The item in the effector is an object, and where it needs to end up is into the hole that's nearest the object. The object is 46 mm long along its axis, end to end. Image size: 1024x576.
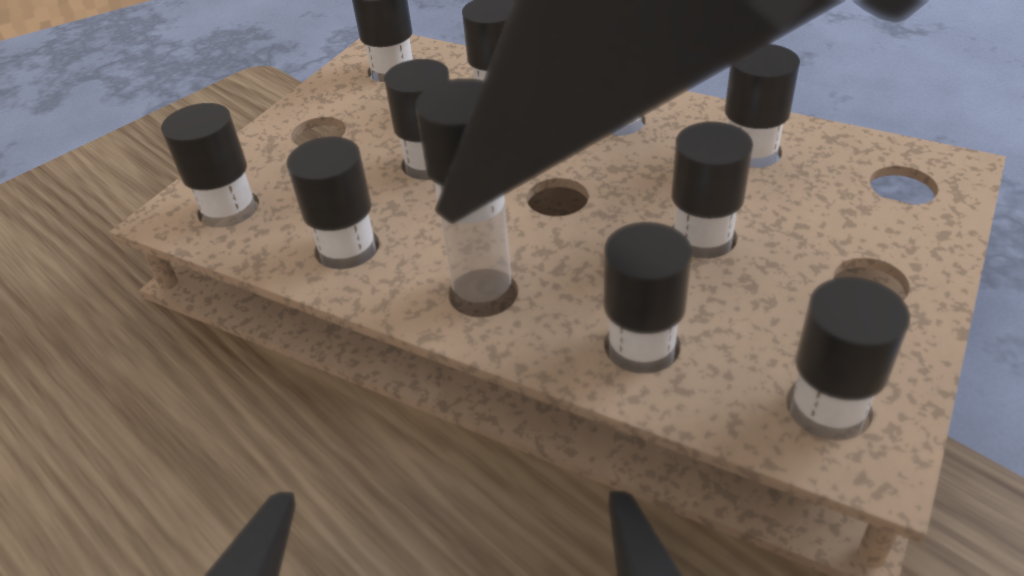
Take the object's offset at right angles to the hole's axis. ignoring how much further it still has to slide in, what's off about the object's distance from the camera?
it's too far

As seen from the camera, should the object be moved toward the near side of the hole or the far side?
near
